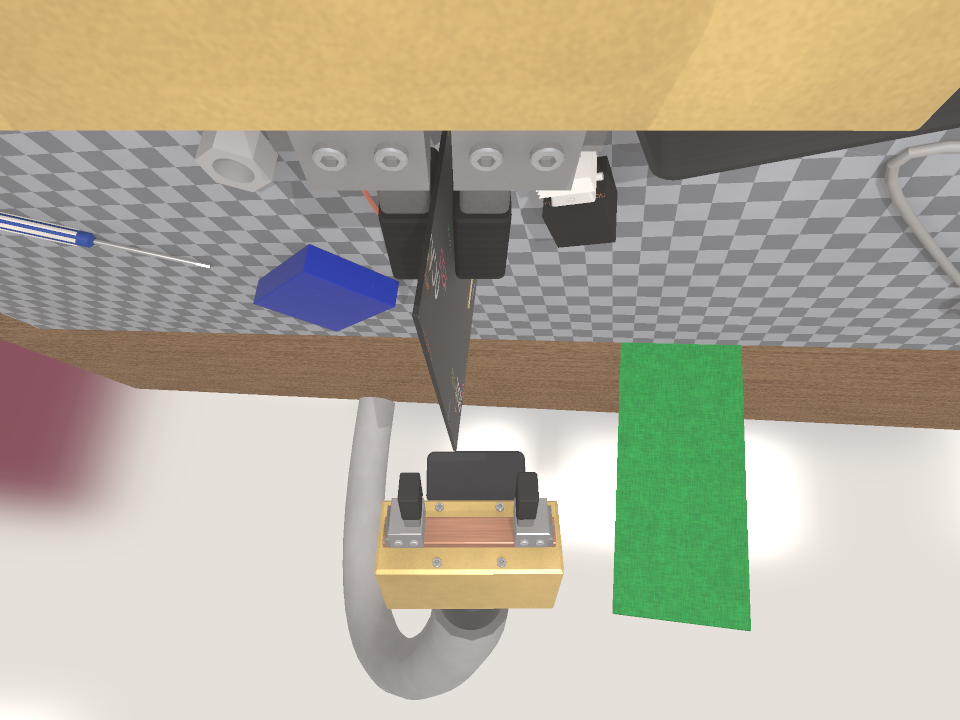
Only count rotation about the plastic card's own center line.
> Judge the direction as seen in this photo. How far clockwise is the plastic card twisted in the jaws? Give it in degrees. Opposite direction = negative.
7
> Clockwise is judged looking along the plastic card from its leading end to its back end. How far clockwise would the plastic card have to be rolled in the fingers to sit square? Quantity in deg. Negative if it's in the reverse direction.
7
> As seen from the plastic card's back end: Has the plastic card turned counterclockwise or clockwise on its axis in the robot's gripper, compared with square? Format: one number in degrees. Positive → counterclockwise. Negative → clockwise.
-7
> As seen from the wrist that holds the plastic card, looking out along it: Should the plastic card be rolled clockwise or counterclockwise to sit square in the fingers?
Counterclockwise
